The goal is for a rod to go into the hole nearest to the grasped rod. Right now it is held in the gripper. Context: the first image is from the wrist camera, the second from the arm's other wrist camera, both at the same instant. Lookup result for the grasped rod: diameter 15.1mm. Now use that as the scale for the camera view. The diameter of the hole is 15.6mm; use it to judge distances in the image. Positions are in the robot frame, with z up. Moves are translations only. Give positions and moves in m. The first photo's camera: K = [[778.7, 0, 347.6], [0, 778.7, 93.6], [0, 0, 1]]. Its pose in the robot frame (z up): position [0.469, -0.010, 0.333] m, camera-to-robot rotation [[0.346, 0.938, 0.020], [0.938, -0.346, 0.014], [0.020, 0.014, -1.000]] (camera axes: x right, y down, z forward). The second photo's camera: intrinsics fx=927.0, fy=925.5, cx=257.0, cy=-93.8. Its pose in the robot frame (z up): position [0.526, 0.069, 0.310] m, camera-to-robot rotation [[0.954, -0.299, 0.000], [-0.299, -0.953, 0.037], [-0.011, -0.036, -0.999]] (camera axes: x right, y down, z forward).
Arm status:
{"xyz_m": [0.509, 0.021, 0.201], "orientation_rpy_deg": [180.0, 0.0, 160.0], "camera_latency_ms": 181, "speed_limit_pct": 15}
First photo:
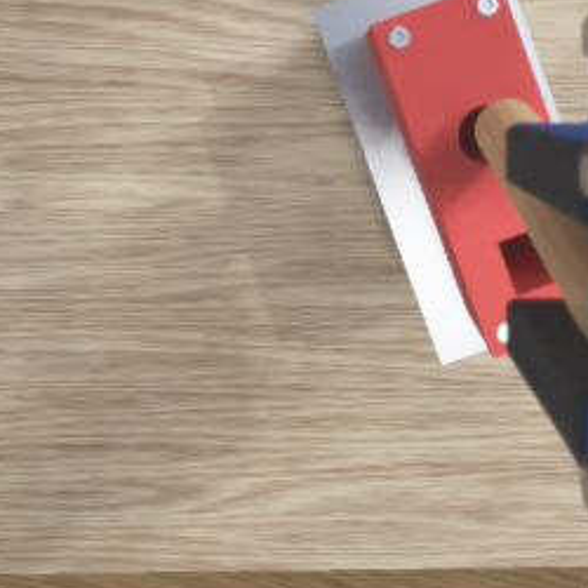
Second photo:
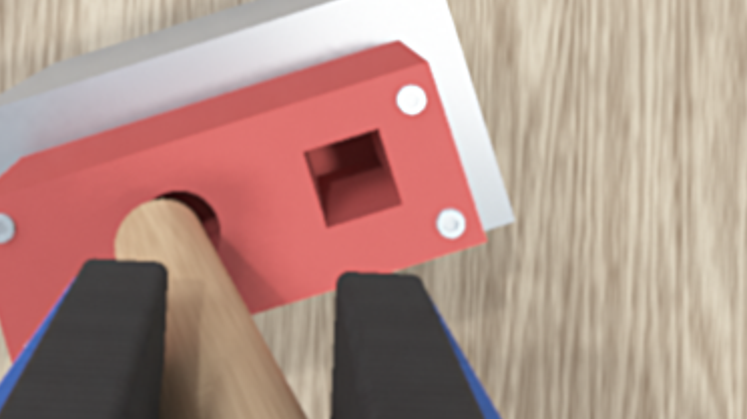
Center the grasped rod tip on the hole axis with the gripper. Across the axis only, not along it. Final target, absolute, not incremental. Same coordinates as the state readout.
[0.511, 0.018, 0.201]
